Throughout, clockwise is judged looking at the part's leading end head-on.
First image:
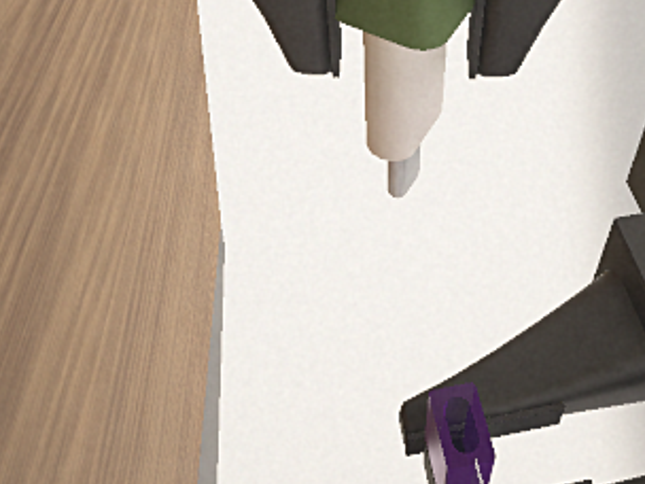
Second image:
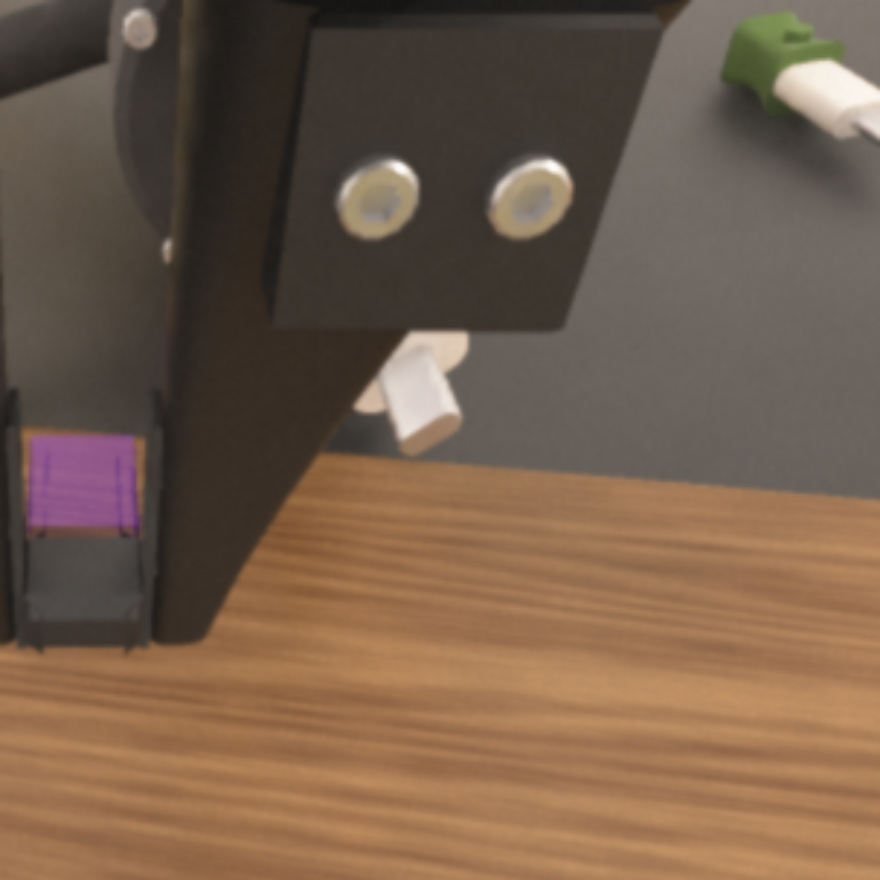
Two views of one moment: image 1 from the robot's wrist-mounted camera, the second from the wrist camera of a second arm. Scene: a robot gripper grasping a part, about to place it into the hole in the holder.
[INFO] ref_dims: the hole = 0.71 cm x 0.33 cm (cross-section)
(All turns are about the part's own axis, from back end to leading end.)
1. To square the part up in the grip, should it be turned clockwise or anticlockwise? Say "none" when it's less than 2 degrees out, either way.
clockwise
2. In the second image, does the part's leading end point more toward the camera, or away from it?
toward
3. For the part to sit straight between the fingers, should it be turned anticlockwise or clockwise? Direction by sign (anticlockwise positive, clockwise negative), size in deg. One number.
-28
